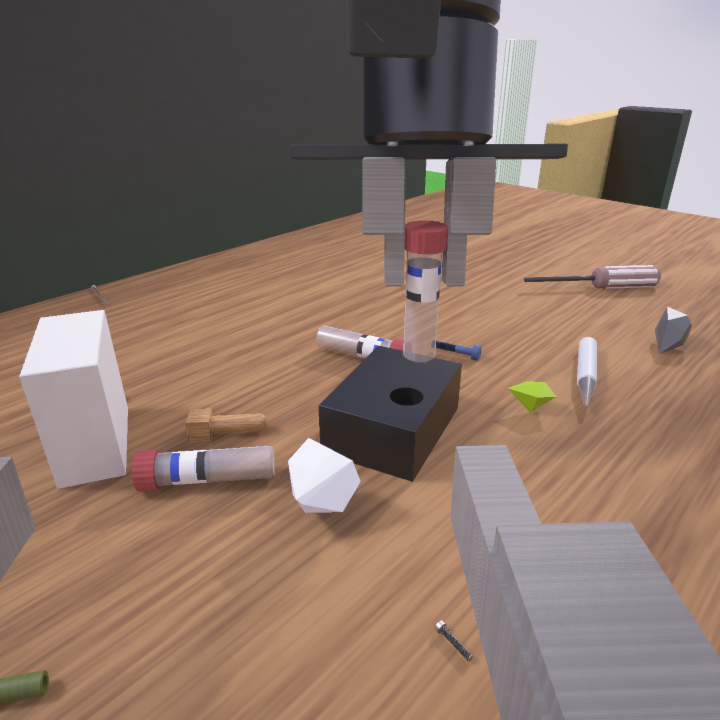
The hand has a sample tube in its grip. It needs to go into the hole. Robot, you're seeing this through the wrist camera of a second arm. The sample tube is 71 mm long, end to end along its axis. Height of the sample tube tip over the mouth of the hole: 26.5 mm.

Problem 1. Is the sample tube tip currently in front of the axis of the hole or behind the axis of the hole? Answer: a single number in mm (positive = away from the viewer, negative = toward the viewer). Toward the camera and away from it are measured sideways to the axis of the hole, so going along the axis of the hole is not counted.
0.0
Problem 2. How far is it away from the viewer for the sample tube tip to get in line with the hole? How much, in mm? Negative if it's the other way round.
0.0
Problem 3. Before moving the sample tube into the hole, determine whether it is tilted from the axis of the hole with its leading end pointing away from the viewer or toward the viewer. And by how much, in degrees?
0.0°
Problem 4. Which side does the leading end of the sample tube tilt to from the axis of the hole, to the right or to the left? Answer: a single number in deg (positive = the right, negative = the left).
0.0
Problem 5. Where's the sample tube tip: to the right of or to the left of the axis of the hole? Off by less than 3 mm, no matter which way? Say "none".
Right
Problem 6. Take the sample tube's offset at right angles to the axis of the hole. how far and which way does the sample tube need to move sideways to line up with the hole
5.9 mm left
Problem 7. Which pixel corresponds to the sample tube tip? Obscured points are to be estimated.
[419, 355]
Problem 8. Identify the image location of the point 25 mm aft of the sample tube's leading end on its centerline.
[421, 313]
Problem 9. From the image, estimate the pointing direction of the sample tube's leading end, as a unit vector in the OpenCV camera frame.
[0.00, 0.87, 0.48]
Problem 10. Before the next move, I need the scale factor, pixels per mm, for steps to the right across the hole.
1.8
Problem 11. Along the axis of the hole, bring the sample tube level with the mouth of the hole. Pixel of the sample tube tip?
[417, 396]
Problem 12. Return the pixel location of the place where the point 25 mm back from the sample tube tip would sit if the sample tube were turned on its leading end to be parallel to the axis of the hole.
[421, 313]
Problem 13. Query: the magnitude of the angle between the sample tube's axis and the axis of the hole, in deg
0.0
